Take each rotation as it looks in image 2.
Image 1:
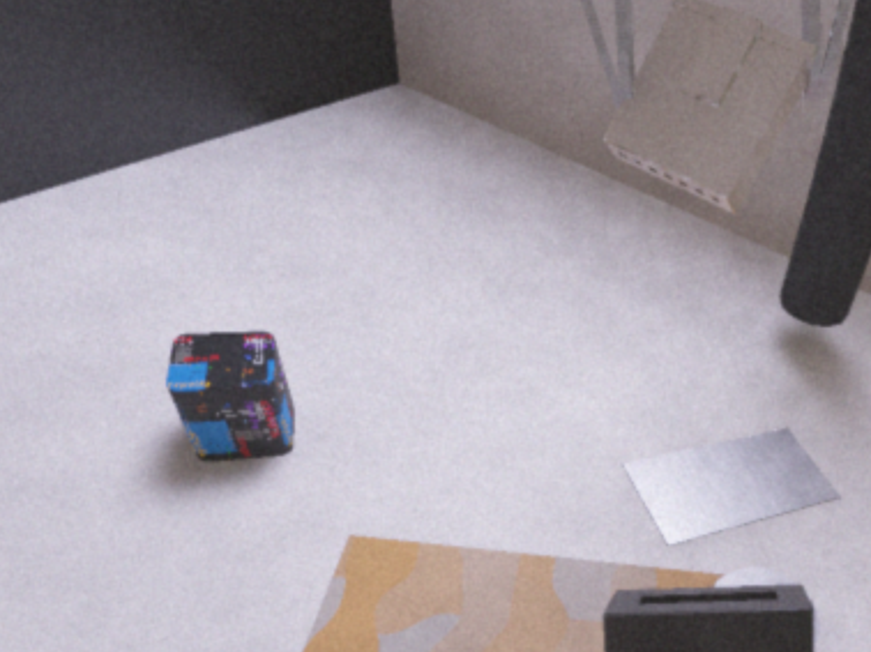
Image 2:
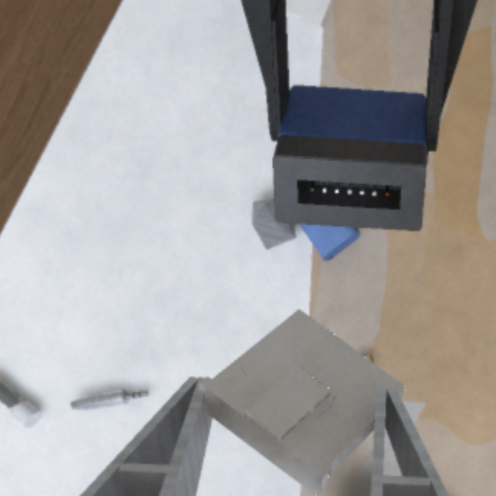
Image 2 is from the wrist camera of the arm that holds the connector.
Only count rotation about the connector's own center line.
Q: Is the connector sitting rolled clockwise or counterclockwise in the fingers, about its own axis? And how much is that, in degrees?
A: clockwise, 15°
